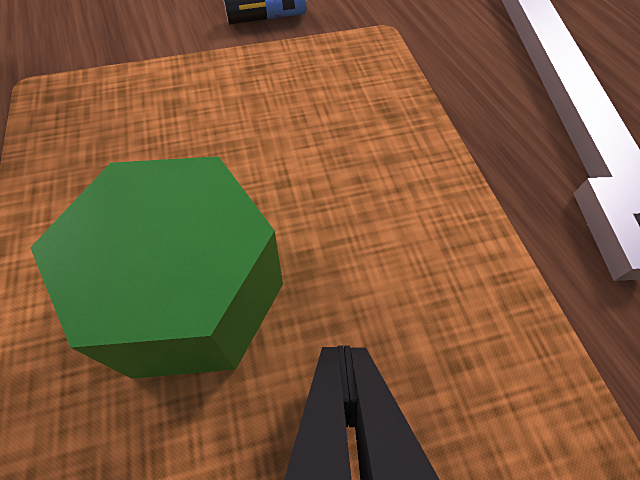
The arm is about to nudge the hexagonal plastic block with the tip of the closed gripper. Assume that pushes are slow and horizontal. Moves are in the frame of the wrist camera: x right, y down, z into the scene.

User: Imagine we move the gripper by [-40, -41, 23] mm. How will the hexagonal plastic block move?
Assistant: It slides, and turns counterclockwise by about 20° (seen from above).
